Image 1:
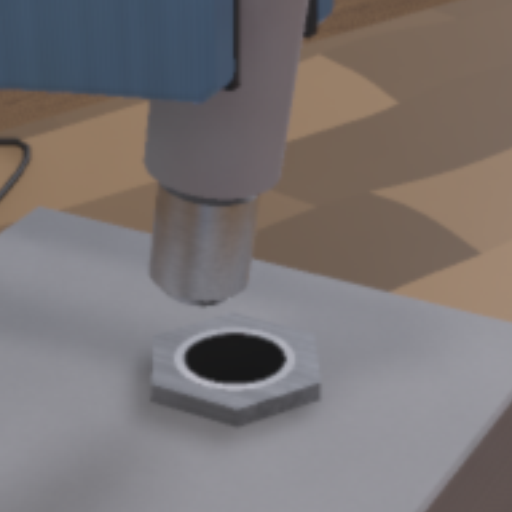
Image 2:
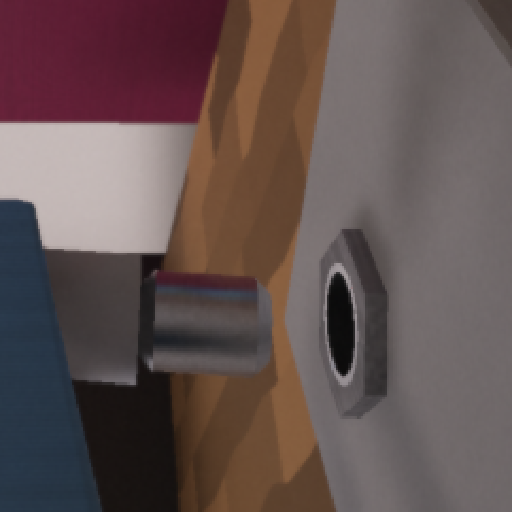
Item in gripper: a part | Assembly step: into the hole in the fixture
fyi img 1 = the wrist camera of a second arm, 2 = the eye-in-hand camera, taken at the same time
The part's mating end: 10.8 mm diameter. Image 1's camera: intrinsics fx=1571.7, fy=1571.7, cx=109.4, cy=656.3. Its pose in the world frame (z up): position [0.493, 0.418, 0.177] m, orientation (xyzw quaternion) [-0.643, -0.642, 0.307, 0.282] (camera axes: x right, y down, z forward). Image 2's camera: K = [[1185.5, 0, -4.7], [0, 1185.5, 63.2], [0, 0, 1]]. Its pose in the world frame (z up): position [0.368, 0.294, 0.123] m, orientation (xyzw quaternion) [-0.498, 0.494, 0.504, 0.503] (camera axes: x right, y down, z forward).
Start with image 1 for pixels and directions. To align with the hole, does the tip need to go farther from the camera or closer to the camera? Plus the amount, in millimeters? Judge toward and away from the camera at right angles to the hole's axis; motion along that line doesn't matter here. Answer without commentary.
0.6 mm farther
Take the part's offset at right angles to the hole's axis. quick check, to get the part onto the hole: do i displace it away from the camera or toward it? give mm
away from the camera, 0.6 mm
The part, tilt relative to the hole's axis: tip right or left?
left
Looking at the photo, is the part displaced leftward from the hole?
Yes
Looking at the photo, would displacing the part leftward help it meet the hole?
No
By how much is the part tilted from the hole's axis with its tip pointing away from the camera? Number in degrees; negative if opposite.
2
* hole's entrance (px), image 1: (234, 358)
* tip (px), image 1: (196, 287)
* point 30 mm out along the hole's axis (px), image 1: (240, 92)
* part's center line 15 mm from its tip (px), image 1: (213, 157)
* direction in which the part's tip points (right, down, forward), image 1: [-0.07, 0.72, 0.68]
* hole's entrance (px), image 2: (340, 323)
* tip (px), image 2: (268, 328)
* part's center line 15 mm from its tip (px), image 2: (129, 318)
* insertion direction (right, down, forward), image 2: [1.00, 0.00, -0.02]
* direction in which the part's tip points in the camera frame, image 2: [0.99, 0.05, -0.12]
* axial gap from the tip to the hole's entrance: 9.0 mm
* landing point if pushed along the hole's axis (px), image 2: (351, 328)
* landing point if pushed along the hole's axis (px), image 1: (196, 361)
